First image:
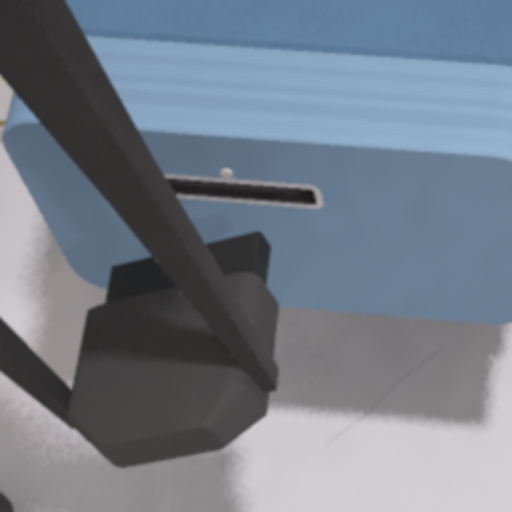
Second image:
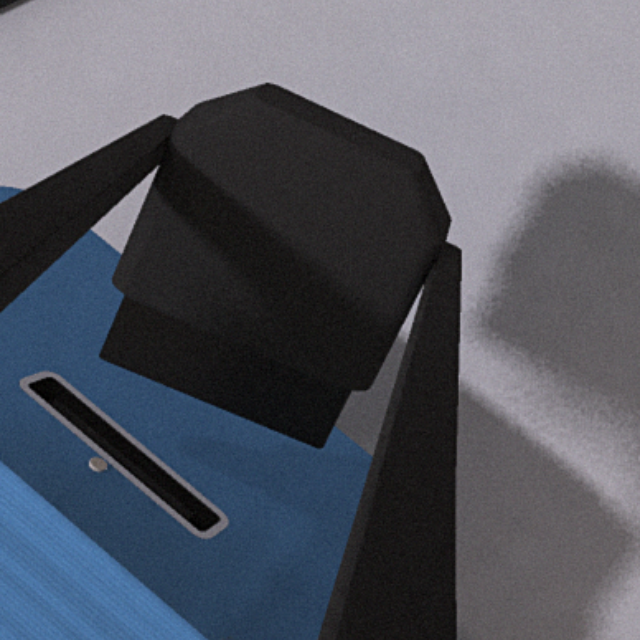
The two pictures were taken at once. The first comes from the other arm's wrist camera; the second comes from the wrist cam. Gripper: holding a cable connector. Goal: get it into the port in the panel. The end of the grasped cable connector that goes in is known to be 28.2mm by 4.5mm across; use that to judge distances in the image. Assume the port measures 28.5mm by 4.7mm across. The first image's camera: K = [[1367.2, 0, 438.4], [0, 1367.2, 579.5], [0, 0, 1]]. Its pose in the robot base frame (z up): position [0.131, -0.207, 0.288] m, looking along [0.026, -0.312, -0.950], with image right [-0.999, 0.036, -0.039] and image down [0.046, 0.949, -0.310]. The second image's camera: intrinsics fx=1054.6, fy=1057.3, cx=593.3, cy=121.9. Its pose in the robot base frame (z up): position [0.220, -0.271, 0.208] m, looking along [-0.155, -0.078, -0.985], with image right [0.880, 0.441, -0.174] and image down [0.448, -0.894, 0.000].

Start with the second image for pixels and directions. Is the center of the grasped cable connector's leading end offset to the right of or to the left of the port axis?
right
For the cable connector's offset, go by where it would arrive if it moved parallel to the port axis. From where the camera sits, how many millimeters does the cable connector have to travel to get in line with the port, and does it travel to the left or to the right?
5.4 mm, to the left
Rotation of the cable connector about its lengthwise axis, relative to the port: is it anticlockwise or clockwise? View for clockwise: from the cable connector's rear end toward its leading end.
anticlockwise
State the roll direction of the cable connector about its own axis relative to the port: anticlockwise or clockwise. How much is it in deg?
anticlockwise, 19 deg
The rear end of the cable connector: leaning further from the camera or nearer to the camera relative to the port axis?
nearer
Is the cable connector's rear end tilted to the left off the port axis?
yes
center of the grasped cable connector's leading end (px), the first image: (190, 256)
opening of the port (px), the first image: (232, 190)
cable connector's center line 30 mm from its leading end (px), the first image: (167, 405)
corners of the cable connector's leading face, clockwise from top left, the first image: (109, 265), (260, 229), (272, 247), (124, 282)
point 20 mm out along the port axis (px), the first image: (212, 295)
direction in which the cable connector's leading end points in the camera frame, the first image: [0.03, -0.88, 0.47]
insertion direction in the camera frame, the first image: [0.11, -0.95, 0.30]
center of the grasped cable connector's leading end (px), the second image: (216, 395)
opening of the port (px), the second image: (124, 452)
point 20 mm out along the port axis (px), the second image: (212, 320)
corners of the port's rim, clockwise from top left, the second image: (25, 385), (51, 375), (222, 519), (202, 534)
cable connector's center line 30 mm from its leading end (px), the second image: (314, 187)
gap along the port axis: 12.4 mm
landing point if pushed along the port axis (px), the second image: (162, 476)
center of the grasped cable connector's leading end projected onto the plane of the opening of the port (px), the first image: (202, 192)
